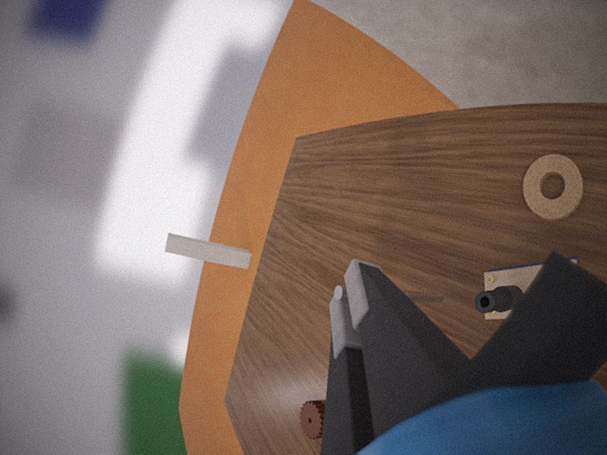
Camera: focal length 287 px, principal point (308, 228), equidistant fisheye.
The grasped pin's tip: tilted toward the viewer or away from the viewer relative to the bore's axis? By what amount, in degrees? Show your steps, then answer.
If it were straight, the grasped pin would be seen about 33° from end-on
It's seen about 36° from end-on
Its tail end leans 36 - 33 = 3° away from the viewer, so its tip points toward the viewer
=> toward, 3°

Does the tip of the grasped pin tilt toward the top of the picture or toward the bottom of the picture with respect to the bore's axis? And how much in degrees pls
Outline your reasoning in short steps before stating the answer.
Tip at (439, 298)
50 mm back along its center line: (344, 293)
If it were straight, that would be at (351, 302)
The difference has a component of 10.1 px toward the top of the picture
At about 3.17 px/mm, that's 10.1 / 3.17 = 3.2 mm
Its tail end leans asin(3.2 / 50) = 4° that way, so its tip points toward the bottom of the picture
=> down, 4°

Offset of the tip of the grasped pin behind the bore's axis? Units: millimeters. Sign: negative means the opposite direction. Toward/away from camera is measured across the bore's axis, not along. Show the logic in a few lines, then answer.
Tip at (439, 298), bore at (484, 302)
Gap along the axis ≈ 43.8 mm
Pushed straight in, it lands at (481, 294)
Its miss has a component of 2.6 px away from the viewer
Scale that way ≈ 1.61 px/mm
Offset = 2.6 / 1.61 = 1.6 mm
=> +1.6

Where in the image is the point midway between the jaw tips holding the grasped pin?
(354, 286)

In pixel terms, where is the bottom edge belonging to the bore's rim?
(484, 307)

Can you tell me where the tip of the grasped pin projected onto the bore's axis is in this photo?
(443, 308)

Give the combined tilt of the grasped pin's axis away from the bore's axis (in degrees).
5°
